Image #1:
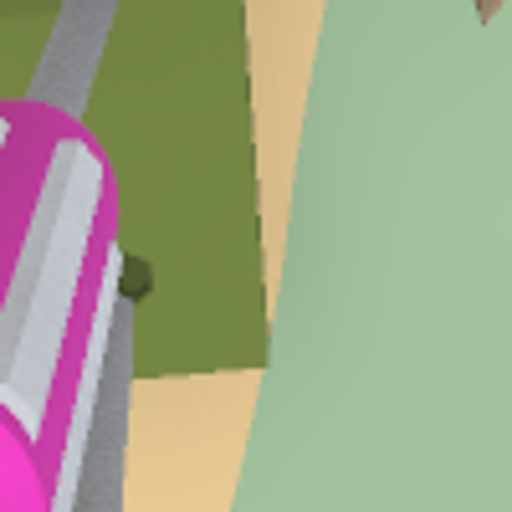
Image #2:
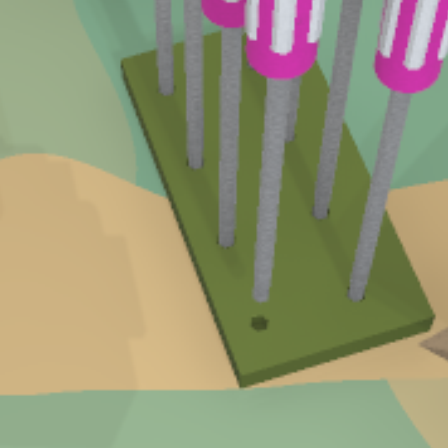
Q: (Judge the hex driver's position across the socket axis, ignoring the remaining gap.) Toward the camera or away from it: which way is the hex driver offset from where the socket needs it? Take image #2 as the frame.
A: Away
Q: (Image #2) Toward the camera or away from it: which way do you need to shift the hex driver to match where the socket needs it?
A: Toward
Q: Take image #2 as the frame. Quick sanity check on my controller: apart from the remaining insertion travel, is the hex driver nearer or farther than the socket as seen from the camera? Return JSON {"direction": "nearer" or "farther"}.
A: {"direction": "farther"}
